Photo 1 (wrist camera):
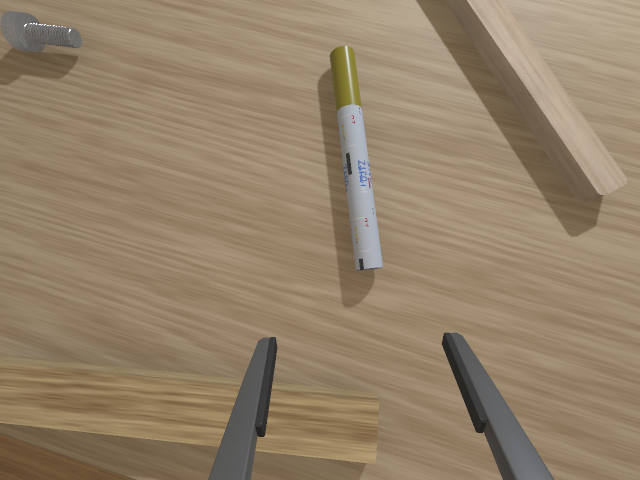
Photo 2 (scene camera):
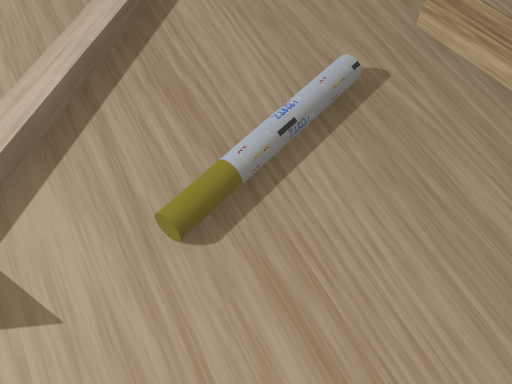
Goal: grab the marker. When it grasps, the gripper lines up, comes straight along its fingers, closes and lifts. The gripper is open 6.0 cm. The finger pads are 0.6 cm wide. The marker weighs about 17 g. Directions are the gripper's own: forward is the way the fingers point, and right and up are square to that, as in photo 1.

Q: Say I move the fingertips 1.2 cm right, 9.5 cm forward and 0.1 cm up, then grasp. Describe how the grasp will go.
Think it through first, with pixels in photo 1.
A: Open fingertips: [313, 218] and [413, 215]
Their height above the table: 0.7 cm
Way in: clear.
The fingers overlap it by 1.4 cm from their tips.
Width at the pads: 1.6 cm
Once gripped, the pads press on it about 5° from head-on.
Weight: about 17 g
Center of mass: [354, 155]
The pads can hold that.
Answer: It's held firmly, and lifts cleanly.

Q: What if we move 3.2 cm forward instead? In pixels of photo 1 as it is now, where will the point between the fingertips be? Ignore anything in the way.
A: [352, 285]

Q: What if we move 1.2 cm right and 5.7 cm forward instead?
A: [371, 252]

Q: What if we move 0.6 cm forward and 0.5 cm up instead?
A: [357, 318]
